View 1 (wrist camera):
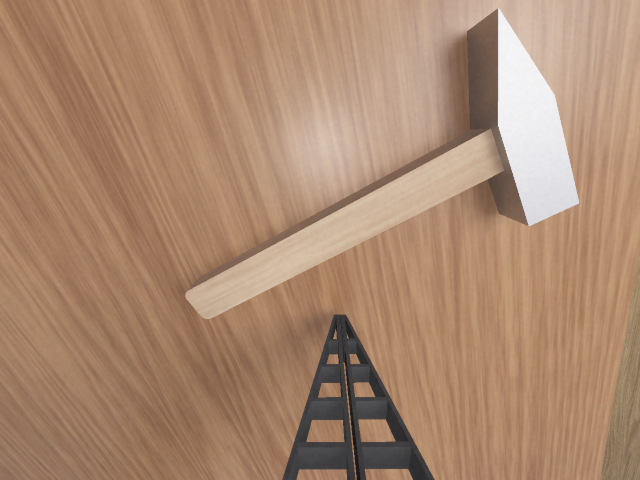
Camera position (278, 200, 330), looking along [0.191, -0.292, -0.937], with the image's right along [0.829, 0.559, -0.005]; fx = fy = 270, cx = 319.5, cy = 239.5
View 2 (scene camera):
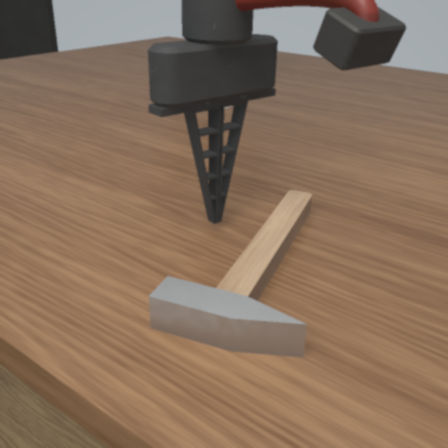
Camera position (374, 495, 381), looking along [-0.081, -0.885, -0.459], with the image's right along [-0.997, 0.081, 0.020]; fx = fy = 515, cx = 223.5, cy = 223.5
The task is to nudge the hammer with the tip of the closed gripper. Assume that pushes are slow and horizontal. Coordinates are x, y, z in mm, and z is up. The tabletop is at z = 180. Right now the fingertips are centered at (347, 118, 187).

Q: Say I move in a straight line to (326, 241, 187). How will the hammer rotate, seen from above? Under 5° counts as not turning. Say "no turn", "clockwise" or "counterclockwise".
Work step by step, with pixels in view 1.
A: The push goes from (339, 319) to (451, 122).
In view 1, it goes mostly up.
The center of mass is at (492, 154). Projected to the push's height, it's at (487, 154).
The push's line passes left of the center of mass.
Pushing up, left of the center of mass, turns it clockwise.
Answer: clockwise
